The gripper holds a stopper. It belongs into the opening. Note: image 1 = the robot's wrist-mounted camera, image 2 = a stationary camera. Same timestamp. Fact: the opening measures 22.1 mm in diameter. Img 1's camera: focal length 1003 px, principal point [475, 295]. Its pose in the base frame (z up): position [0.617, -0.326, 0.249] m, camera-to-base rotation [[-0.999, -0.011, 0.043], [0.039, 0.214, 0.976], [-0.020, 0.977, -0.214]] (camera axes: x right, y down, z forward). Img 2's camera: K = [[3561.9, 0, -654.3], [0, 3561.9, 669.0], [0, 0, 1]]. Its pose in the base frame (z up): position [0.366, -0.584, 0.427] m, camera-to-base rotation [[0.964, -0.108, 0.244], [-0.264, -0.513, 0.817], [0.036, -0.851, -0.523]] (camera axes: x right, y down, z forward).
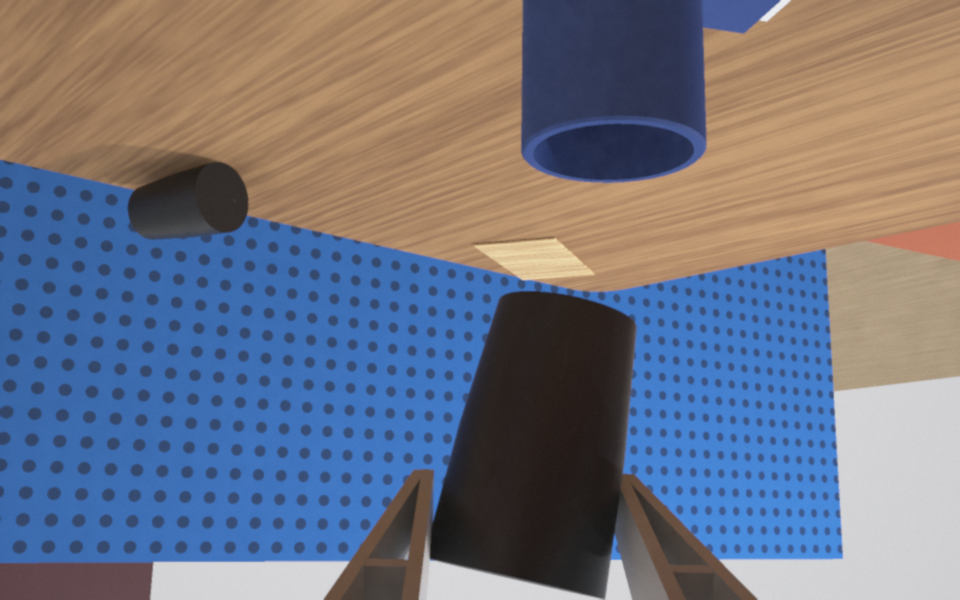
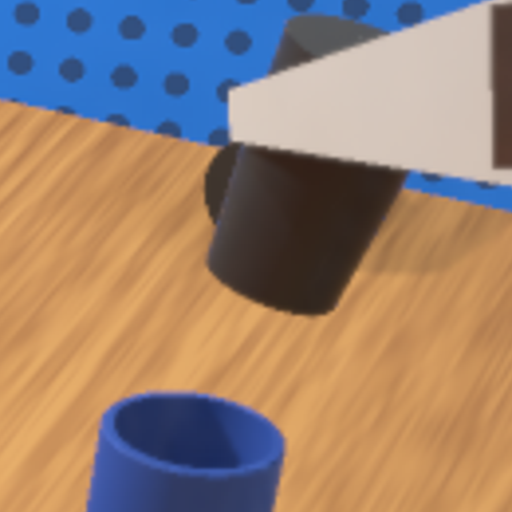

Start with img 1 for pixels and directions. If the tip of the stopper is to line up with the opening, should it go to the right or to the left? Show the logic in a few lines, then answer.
Leading end at [567, 315], opening at [612, 154]
Gap along the axis ≈ 23.2 mm
Pushed straight in, it lands at [567, 148]
Its miss has a component of 45.5 px to the left
Scale that way ≈ 7.32 px/mm
Offset = 45.5 / 7.32 = 6.2 mm
Answer: Right

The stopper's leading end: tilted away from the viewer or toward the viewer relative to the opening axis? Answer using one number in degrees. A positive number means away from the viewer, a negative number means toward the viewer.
5

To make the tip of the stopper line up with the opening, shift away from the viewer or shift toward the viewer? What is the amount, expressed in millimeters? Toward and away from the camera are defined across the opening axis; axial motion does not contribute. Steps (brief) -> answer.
Img 1: leading end at [567, 315], opening at [612, 154]
Img 2: leading end at [270, 282], opening at [193, 431]
Let g be the gap along the axis, d the offset away from img 1's camera, and s the offset to the right in img 1
s ≈ -6.2 mm
In img 1 it looks 20.9 mm out along the axis: 0.94 g + 0.35 d + 0.01 s = 20.9
In img 2 it looks 6.5 mm across the axis (right is positive): -0.58 d - 0.81 s = 6.5
Solving: g = 23.2 mm, d = -2.5 mm
Answer: Away, 2.5 mm

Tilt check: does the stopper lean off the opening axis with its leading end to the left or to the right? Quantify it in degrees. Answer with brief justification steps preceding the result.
Leading end at [567, 315]
30 mm back along its center line: [520, 543]
If it were straight, that would be at [567, 549]
The difference has a component of 45.6 px to the left
At about 8.04 px/mm, that's 45.6 / 8.04 = 5.7 mm
Its rear end leans asin(5.7 / 30) = 11° that way, so its leading end points to the right
Answer: Right, 11°

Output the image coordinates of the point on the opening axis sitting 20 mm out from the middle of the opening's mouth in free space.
[614, 295]

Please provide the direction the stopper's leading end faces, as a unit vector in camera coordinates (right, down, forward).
[0.22, -0.94, 0.27]

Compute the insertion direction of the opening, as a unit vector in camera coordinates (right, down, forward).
[0.02, -0.98, 0.21]

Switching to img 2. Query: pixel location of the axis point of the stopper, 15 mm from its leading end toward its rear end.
[313, 183]

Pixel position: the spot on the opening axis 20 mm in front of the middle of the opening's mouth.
[217, 301]

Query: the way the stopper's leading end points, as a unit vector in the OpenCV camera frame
[-0.24, 0.82, 0.52]

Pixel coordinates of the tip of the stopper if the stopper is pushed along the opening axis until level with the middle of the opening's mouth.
[242, 434]

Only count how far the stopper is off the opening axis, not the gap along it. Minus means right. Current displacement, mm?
-6.5 mm

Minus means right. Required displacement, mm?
6.5 mm
